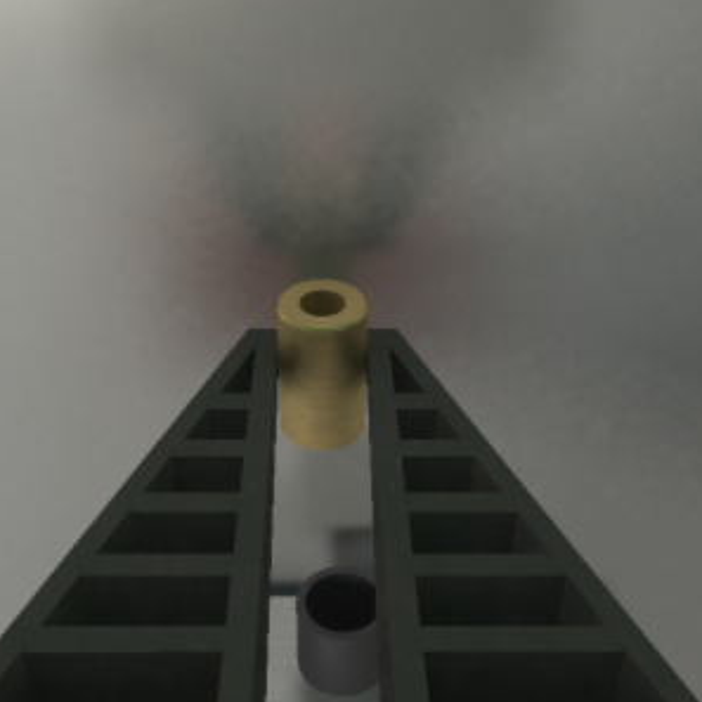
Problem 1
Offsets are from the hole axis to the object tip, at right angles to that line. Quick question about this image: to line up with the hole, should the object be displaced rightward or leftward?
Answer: It should be displaced rightward.
